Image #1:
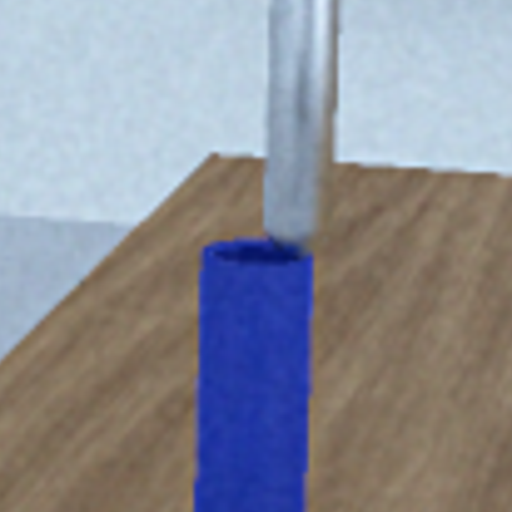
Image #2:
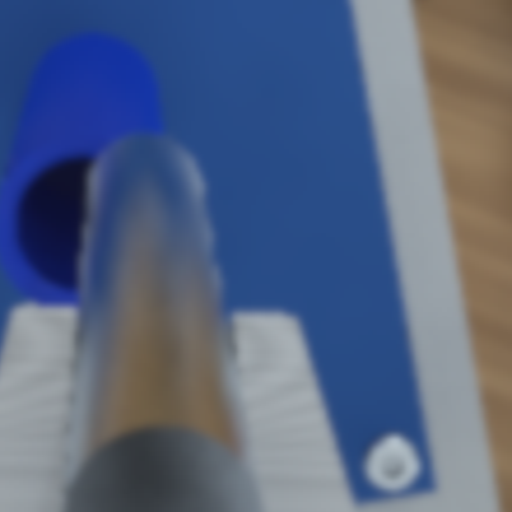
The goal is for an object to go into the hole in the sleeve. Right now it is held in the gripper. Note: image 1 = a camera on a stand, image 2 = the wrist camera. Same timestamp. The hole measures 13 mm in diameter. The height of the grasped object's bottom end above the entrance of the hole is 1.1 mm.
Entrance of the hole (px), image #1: [257, 252]
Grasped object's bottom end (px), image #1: [297, 253]
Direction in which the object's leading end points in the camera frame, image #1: [-0.05, 0.97, 0.25]
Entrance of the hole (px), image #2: [82, 226]
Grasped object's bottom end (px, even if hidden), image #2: [143, 176]
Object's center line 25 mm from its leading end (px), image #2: [148, 256]
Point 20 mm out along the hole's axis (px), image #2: [77, 294]
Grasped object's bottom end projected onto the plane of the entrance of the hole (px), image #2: [143, 173]
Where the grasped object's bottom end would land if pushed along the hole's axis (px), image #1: [297, 261]

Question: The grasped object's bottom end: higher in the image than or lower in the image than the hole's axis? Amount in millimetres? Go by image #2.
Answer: Higher, 5.0 mm

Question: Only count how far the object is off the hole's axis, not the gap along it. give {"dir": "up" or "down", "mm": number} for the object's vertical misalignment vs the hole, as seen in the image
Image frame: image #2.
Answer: {"dir": "up", "mm": 5.0}

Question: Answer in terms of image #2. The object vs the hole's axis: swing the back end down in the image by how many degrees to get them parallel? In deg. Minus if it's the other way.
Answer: 0

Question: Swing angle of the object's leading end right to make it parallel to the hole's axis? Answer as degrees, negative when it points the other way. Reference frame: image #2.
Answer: 0
